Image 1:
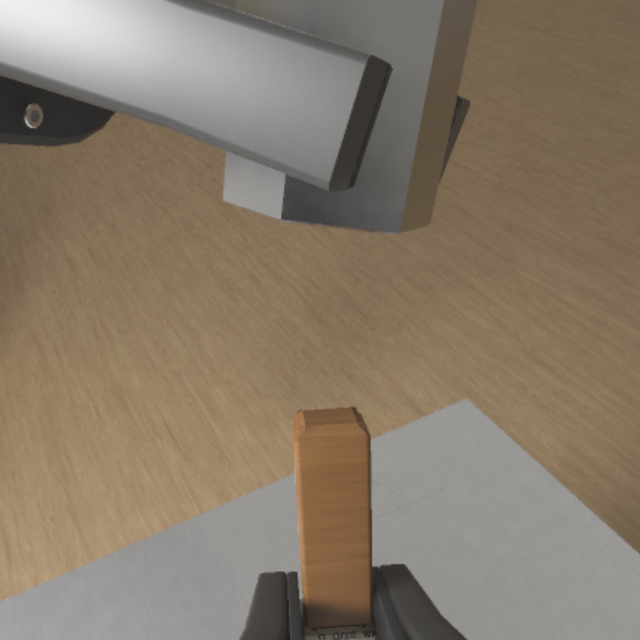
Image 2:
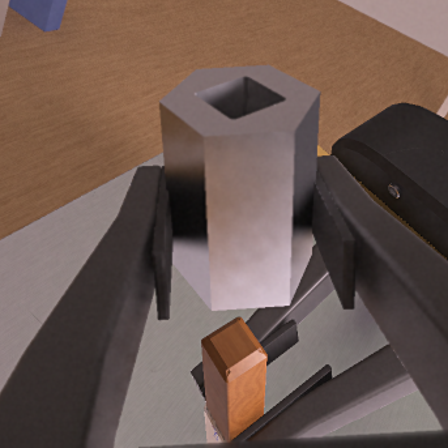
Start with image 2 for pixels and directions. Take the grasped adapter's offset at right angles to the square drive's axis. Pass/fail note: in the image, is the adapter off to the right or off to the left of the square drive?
Off to the right

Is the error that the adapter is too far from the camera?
Yes

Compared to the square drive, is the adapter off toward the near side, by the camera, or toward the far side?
Toward the far side, 2.4 mm.

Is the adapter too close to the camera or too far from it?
Too far

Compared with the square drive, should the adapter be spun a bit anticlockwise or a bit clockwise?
clockwise

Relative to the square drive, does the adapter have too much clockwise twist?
No.

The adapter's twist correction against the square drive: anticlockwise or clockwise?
The twist correction is clockwise.

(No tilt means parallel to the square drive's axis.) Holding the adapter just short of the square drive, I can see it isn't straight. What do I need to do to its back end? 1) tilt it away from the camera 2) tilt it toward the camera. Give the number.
2
